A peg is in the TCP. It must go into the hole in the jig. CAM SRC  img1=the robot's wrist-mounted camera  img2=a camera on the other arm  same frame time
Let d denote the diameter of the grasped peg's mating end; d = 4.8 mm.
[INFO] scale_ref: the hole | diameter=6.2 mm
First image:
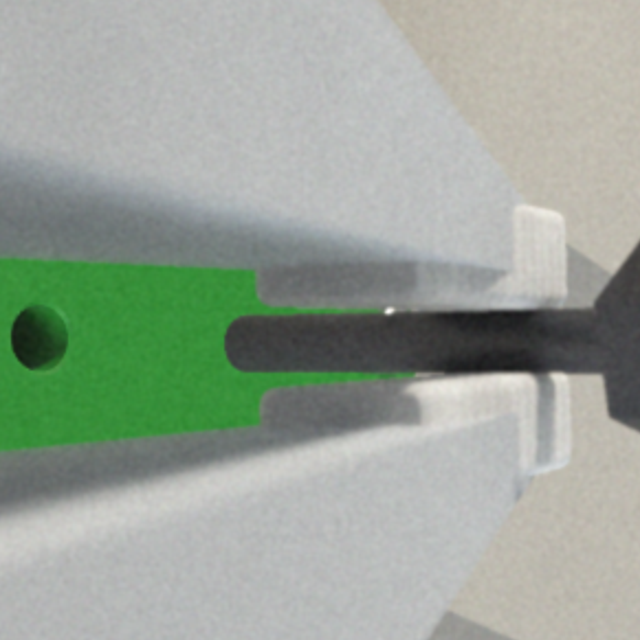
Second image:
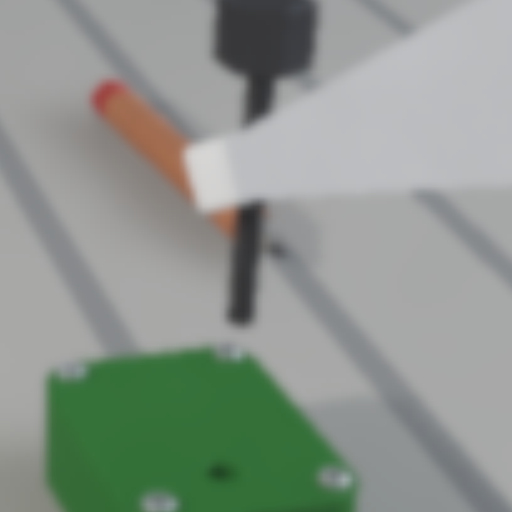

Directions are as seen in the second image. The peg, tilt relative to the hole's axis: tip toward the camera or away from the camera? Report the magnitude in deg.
1° toward

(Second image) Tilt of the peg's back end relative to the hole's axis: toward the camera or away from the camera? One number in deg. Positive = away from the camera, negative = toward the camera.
1
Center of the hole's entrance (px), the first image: (42, 338)
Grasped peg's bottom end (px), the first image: (246, 343)
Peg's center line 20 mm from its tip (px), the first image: (417, 342)
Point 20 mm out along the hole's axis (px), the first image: (178, 333)
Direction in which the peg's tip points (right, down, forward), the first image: [-0.76, -0.01, 0.65]
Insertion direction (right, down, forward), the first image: [-0.76, 0.00, 0.66]
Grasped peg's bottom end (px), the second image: (240, 320)
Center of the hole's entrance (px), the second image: (224, 470)
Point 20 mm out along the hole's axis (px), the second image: (231, 369)
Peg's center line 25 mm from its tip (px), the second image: (252, 179)
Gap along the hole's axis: 28.9 mm
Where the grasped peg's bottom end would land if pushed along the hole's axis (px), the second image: (229, 469)
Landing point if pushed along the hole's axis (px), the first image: (41, 349)
